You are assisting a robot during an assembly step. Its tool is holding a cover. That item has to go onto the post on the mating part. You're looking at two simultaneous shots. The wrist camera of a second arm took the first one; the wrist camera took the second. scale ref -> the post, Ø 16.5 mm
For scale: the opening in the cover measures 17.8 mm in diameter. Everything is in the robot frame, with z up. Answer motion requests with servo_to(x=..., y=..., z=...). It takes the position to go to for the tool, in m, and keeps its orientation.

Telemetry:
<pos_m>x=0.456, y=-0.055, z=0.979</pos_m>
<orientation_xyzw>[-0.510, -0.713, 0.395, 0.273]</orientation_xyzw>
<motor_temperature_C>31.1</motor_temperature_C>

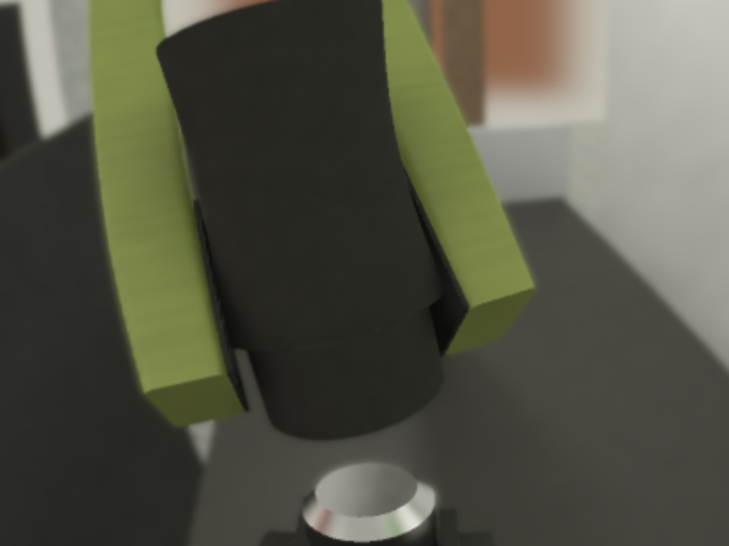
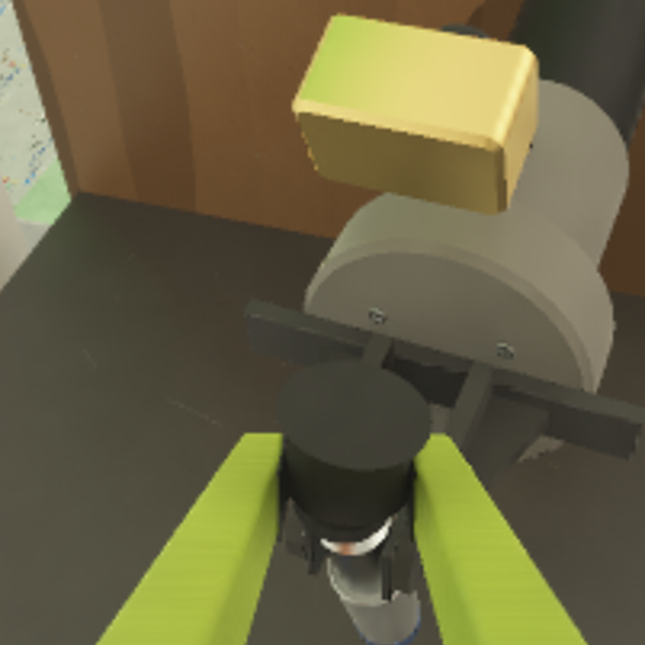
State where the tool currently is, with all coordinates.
x=0.456, y=-0.055, z=0.979
